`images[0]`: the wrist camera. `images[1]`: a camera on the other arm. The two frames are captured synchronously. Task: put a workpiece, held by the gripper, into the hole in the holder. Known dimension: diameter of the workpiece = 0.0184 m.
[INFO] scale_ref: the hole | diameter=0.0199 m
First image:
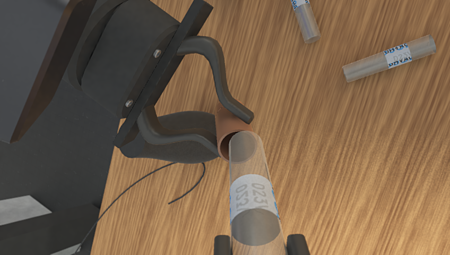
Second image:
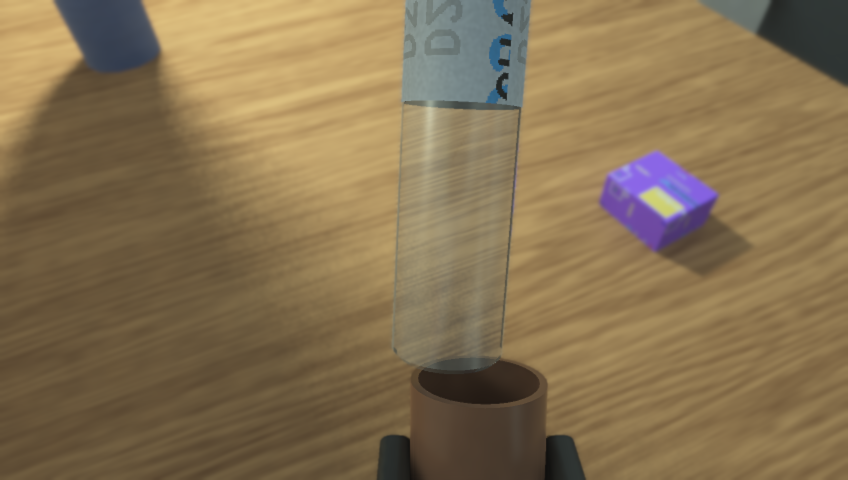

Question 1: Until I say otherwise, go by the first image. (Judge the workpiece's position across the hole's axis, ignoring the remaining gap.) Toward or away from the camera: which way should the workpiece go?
Away from the camera
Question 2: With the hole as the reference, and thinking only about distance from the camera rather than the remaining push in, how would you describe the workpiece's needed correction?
Further from the camera
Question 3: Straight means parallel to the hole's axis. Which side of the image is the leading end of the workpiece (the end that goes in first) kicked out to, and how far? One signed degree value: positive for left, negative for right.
-4°
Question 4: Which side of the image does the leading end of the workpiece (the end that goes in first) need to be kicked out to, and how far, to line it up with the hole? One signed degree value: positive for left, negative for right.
4°
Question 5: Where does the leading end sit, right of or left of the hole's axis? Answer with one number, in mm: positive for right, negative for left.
4.7
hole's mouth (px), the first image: (237, 147)
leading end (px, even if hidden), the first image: (245, 144)
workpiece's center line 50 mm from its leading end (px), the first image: (253, 208)
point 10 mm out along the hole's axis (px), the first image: (239, 156)
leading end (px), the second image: (446, 352)
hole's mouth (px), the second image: (478, 378)
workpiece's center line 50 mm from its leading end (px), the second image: (465, 36)
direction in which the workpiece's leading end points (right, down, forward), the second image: [-0.05, 0.98, 0.18]
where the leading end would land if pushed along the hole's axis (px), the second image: (446, 375)
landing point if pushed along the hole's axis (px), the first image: (244, 141)
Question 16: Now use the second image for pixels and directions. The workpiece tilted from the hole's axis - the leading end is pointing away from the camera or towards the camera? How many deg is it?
away, 3 degrees
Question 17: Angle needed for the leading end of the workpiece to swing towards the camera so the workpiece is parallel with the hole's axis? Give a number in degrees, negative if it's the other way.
3
